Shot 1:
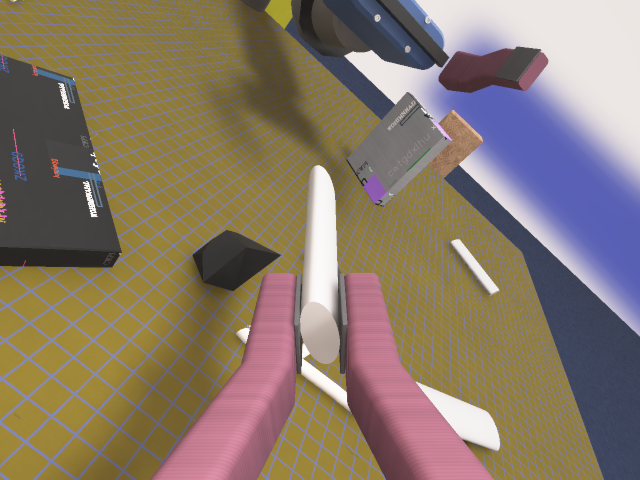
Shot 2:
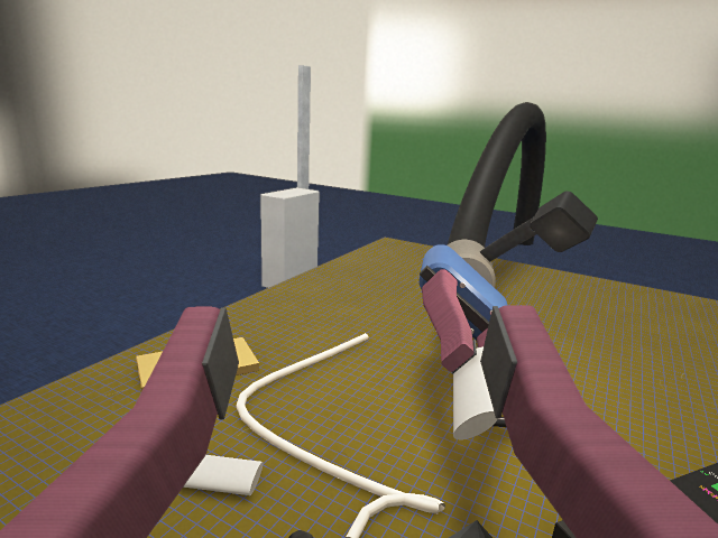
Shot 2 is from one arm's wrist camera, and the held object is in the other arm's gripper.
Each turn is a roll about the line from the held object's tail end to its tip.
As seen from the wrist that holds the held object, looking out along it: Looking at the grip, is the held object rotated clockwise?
No

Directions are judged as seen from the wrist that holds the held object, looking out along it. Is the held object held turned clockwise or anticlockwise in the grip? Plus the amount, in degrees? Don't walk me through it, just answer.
Anticlockwise, 8°
